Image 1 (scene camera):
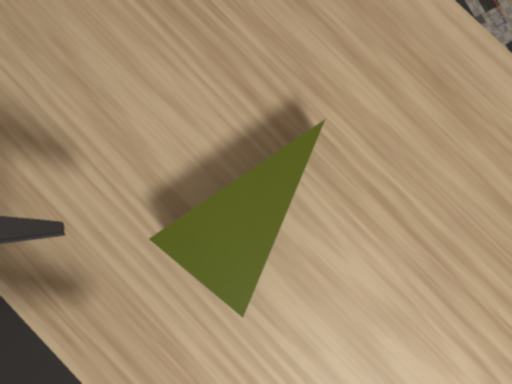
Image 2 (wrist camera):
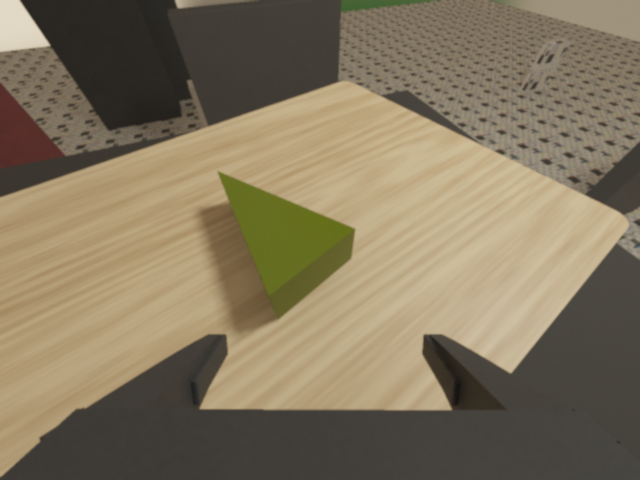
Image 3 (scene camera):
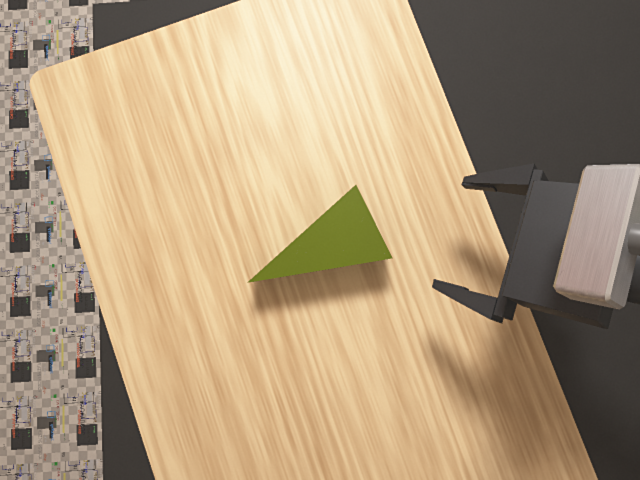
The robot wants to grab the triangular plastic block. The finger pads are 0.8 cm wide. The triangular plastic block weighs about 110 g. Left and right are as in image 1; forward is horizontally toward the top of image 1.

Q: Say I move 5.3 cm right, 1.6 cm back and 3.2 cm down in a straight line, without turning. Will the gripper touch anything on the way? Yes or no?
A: Yes
